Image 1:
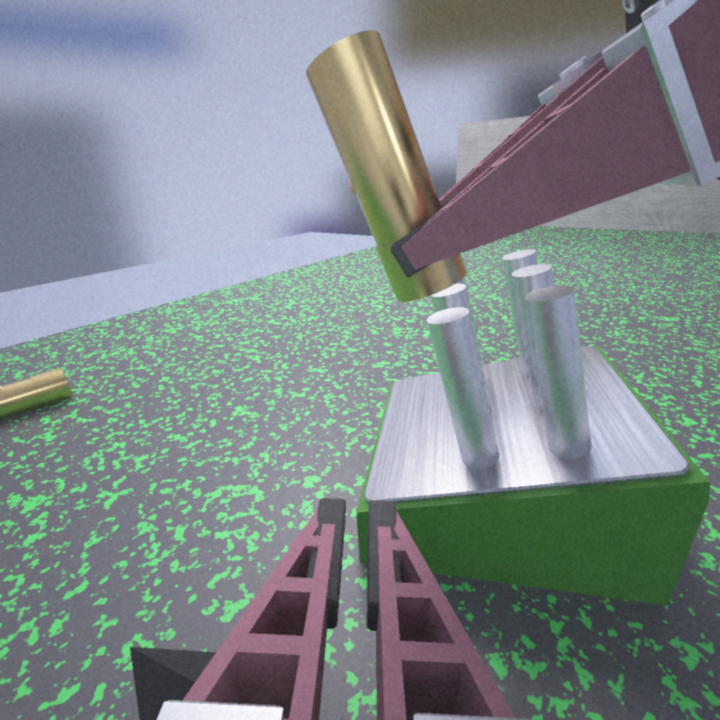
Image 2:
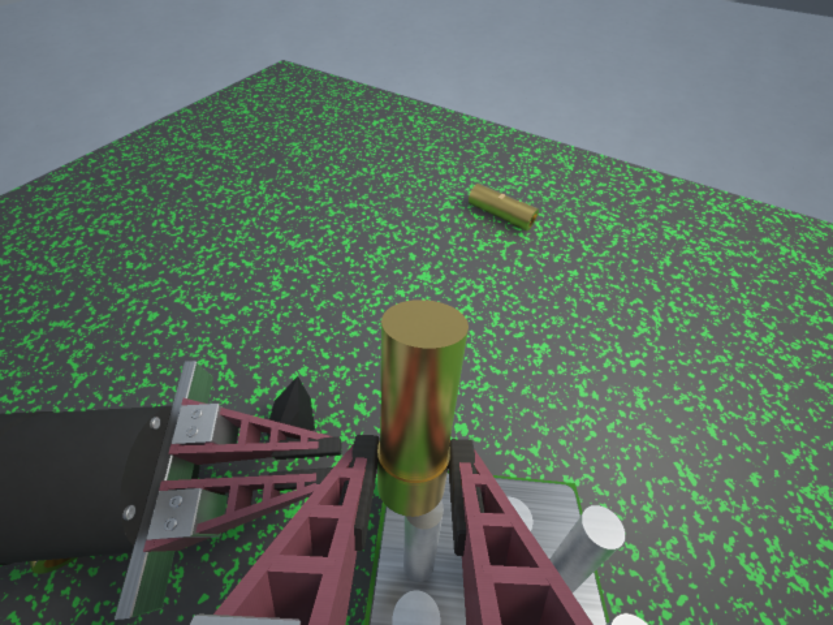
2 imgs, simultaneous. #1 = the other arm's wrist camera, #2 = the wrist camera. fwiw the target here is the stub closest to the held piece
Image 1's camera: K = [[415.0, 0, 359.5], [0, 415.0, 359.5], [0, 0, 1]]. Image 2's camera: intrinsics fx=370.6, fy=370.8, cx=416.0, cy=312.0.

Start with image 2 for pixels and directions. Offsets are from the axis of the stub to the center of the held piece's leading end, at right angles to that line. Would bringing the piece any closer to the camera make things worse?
No

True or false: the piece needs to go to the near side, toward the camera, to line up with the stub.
True

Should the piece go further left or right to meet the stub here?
right

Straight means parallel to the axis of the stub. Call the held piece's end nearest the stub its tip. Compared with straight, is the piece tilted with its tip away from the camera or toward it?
It's tilted with its tip toward the camera.

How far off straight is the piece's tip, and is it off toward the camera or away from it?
8°, toward the camera
